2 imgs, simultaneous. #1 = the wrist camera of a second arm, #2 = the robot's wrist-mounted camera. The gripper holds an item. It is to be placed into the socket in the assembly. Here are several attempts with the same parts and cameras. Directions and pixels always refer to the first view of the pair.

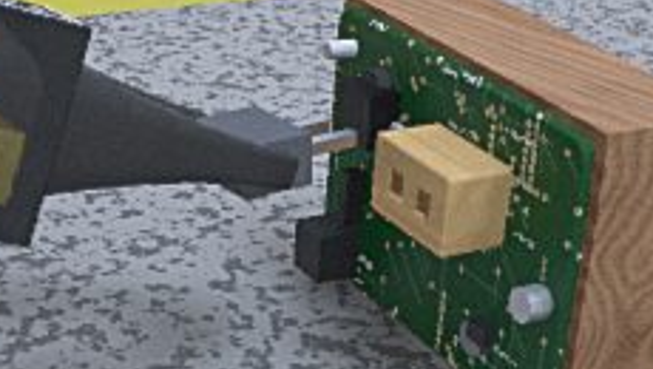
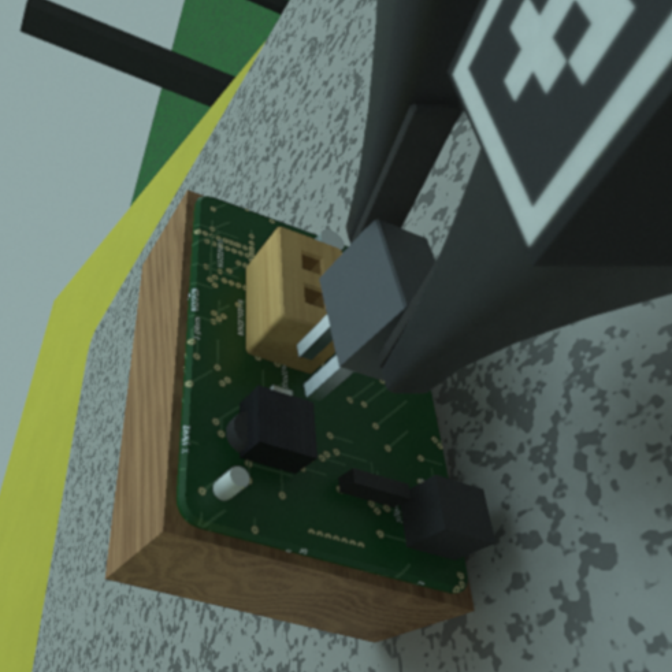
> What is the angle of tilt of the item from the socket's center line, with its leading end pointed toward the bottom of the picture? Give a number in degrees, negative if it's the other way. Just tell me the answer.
-4

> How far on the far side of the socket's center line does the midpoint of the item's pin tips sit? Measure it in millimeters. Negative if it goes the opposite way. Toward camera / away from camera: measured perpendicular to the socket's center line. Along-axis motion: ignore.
18.1

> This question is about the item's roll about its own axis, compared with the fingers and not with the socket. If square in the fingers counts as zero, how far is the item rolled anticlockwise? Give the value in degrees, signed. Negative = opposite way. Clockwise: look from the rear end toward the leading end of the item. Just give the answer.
-5

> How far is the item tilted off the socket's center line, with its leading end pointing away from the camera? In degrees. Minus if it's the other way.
3

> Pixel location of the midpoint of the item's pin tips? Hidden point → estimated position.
(338, 130)

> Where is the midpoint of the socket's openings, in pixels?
(408, 194)

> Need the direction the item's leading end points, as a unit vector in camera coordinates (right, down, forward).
[0.89, -0.20, 0.42]

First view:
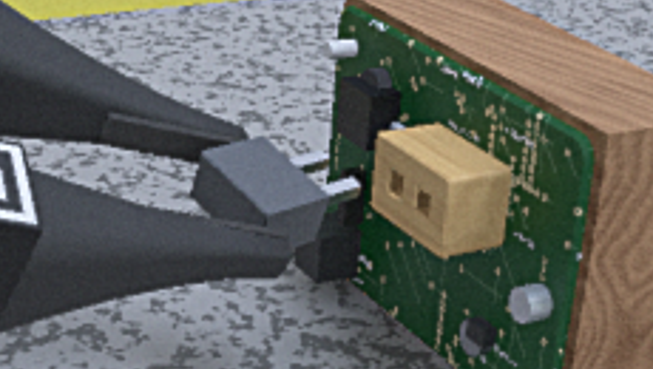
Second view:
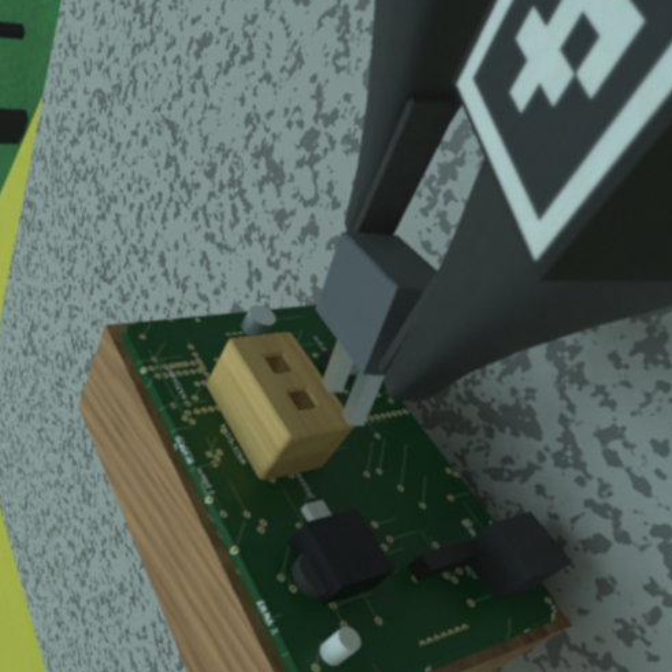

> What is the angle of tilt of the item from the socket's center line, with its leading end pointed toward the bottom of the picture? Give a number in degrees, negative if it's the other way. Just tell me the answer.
-5

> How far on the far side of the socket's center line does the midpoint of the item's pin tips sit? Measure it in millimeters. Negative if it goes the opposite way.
9.2

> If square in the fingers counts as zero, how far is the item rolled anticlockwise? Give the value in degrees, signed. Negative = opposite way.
4

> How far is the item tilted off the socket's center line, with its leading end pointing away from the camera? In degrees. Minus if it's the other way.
13

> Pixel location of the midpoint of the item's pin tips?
(338, 173)

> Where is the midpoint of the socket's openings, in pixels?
(408, 194)

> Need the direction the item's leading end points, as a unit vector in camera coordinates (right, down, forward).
[0.80, -0.20, 0.57]

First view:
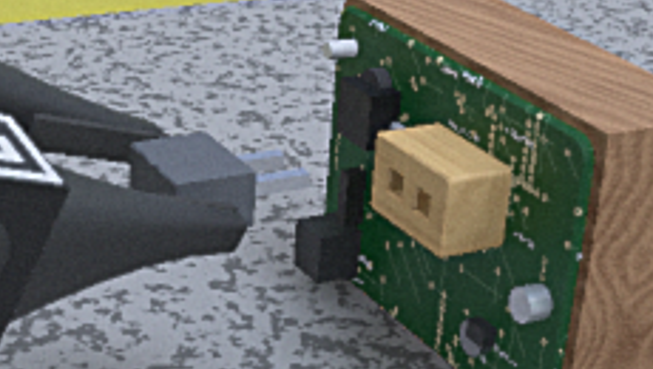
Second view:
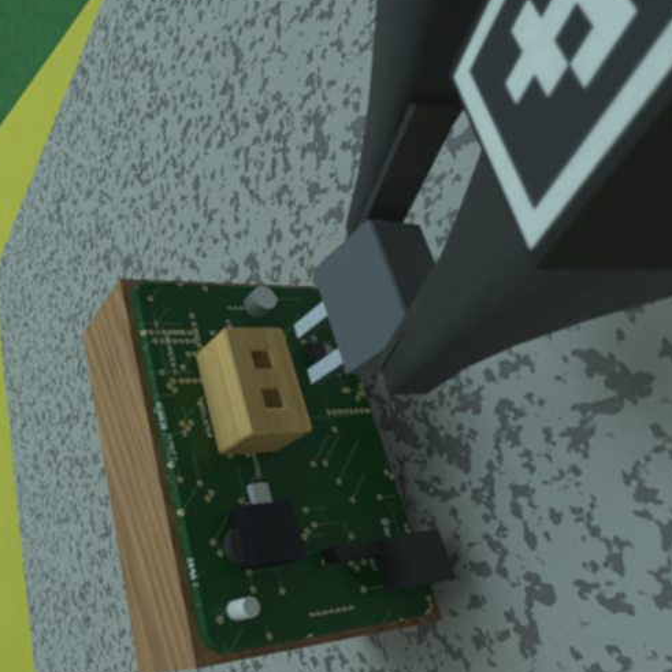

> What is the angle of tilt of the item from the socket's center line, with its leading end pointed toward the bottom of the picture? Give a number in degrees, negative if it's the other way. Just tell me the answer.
0

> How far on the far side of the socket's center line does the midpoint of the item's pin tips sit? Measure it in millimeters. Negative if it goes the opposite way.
1.1

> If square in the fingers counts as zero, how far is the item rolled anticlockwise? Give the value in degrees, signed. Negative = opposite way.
11

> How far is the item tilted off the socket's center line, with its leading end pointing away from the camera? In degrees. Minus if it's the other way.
0

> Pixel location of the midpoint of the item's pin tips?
(293, 168)

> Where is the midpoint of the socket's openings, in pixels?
(408, 194)

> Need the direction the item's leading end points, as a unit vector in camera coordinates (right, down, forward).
[0.92, -0.13, 0.37]
